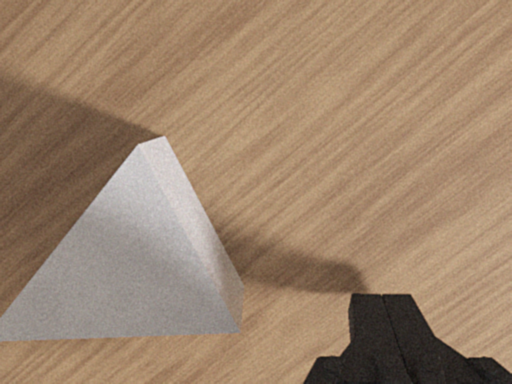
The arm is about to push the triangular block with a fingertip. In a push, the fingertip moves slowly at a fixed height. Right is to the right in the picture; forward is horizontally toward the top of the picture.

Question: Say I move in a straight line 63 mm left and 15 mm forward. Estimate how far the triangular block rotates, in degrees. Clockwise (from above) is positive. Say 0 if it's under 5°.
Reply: 23

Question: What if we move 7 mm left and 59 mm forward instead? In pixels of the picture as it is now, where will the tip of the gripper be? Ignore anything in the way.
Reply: (368, 121)

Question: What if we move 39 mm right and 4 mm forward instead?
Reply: (500, 291)

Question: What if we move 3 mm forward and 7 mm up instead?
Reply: (386, 305)

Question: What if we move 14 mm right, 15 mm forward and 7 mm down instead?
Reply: (416, 251)

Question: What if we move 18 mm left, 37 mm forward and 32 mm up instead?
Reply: (354, 224)
